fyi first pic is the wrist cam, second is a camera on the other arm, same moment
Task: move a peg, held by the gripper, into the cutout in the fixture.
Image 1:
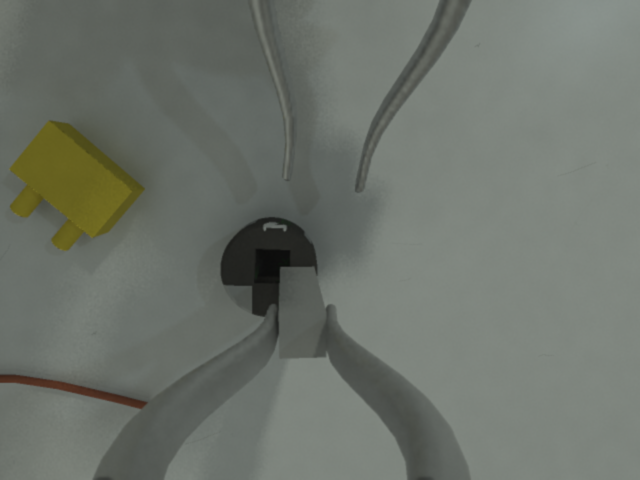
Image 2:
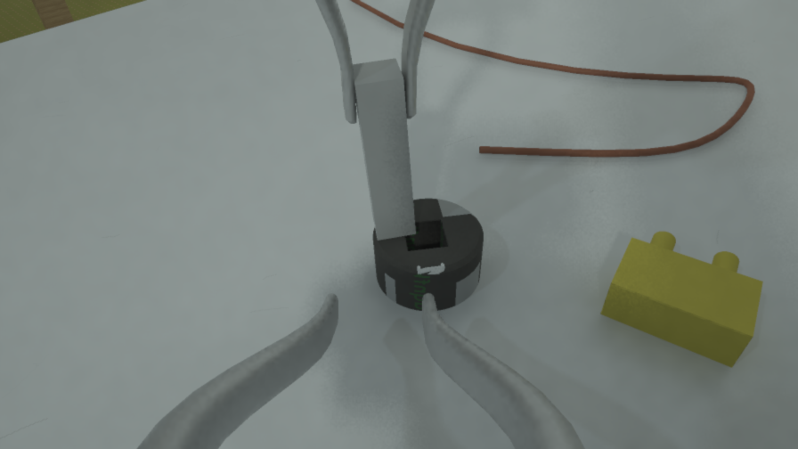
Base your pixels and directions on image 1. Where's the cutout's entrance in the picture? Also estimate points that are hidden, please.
[272, 266]
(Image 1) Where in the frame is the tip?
[297, 283]
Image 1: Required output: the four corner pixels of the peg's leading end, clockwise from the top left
[280, 267], [314, 266], [314, 299], [280, 300]
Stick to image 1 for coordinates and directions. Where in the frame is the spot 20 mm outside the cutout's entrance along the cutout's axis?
[269, 277]
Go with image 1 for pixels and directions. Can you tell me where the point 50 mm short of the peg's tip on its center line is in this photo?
[301, 321]
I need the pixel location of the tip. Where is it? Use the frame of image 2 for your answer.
[393, 224]
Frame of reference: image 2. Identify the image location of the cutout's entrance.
[424, 234]
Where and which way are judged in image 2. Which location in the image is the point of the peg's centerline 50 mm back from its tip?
[380, 108]
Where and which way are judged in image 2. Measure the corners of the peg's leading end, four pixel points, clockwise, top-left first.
[372, 215], [409, 209], [415, 233], [377, 240]
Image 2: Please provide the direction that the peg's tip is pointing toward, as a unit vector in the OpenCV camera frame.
[0.08, 0.75, 0.66]
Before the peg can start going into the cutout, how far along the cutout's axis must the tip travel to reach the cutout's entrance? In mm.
1 mm
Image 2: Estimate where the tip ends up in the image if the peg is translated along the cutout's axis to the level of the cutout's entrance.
[393, 225]
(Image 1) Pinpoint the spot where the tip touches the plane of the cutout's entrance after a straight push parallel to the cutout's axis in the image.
[297, 283]
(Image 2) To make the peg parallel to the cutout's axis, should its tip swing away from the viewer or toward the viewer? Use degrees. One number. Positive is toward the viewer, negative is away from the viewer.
-1
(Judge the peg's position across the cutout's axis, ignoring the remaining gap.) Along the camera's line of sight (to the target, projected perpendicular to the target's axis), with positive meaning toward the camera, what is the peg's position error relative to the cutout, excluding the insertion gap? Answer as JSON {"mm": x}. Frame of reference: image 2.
{"mm": -6}
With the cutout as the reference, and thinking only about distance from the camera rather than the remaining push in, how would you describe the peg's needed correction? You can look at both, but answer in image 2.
Closer to the camera
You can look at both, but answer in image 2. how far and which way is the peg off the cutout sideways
12 mm left
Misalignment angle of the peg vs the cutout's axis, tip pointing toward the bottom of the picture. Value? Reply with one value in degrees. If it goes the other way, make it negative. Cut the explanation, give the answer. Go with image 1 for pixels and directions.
-1
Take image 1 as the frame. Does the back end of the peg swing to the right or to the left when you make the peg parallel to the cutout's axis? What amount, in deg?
left, 2 degrees
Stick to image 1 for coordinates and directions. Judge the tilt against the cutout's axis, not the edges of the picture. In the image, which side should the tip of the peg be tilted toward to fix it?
Right
